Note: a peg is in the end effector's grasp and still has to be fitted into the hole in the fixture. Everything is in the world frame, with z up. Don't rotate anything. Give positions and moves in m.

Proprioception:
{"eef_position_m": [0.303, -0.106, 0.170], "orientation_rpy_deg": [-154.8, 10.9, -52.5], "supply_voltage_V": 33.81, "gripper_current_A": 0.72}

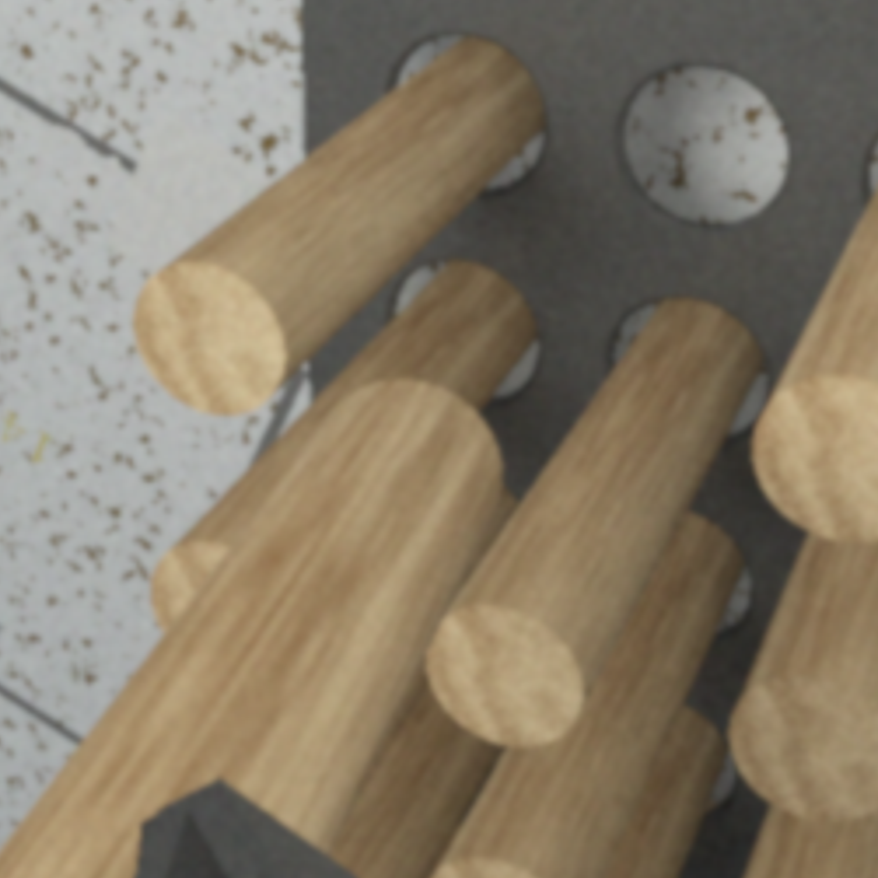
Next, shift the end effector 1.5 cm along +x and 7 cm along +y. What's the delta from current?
[0.015, 0.070, 0.000]
